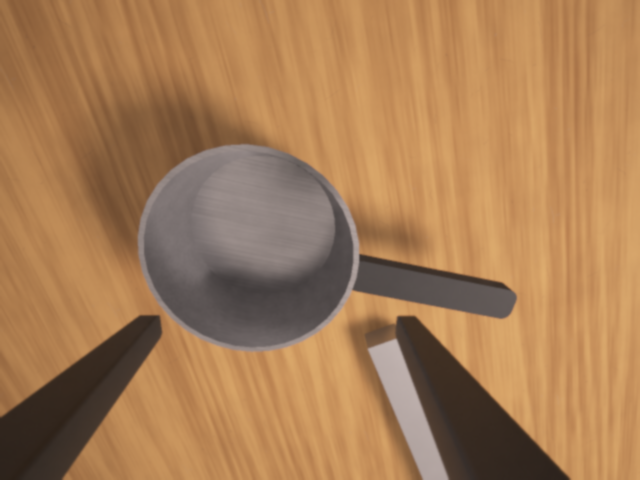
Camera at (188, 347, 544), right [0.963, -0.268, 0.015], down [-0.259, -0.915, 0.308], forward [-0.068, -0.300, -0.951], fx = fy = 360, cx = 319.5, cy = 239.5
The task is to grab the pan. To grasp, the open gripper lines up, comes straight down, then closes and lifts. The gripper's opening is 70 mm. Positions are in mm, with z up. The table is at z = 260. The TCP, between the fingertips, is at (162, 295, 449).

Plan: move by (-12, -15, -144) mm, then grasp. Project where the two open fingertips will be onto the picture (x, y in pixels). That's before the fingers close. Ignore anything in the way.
(237, 236) and (338, 237)

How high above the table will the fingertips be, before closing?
45 mm

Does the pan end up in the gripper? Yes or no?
No

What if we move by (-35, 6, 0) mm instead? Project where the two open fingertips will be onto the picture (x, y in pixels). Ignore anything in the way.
(44, 336) and (279, 337)
